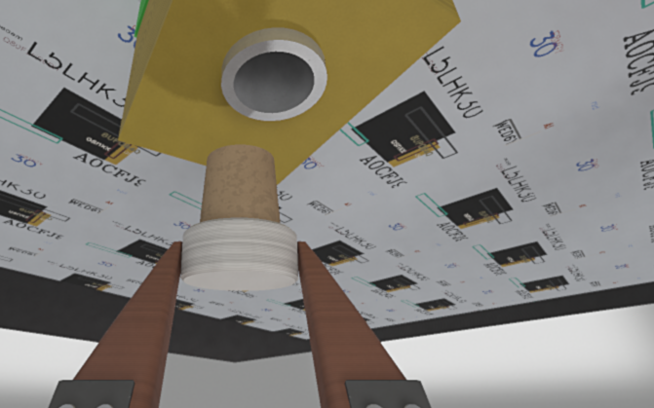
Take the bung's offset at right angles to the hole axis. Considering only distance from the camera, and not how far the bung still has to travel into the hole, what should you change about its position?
Move it closer to the camera
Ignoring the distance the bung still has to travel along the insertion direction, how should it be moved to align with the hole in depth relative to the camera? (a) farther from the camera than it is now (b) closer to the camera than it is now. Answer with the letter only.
b
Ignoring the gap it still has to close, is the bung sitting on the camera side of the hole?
No
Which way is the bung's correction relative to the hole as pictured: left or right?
Right
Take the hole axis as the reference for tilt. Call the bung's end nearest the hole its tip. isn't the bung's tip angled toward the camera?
yes
